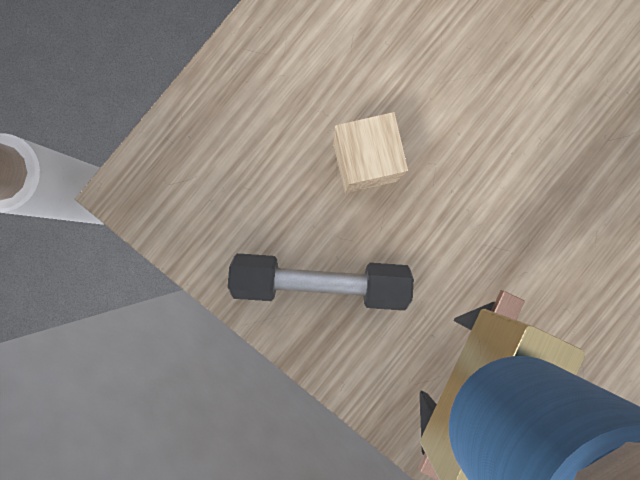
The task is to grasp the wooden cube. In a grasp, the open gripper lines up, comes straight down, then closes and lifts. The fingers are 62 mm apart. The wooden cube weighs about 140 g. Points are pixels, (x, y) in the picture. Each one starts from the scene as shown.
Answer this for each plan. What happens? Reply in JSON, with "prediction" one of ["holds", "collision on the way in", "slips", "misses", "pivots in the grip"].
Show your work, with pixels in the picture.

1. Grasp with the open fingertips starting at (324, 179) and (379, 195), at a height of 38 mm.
Way in: clear.
The fingers overlap it by 24 mm from their tips.
They meet a corner or a slope.
That's too steep for friction to hold.
Answer: {"prediction": "slips"}

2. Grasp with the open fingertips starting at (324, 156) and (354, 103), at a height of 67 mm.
Way in: clear.
Between the pads: nothing. They close 6 mm short of it.
Answer: {"prediction": "misses"}
